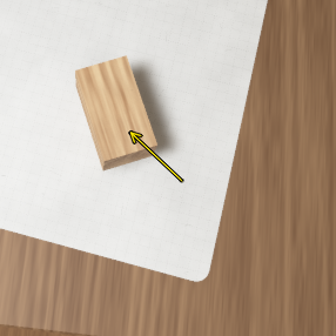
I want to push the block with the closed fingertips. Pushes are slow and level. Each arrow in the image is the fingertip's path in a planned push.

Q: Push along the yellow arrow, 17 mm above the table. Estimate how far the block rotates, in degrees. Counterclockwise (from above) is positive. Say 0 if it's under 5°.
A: 0
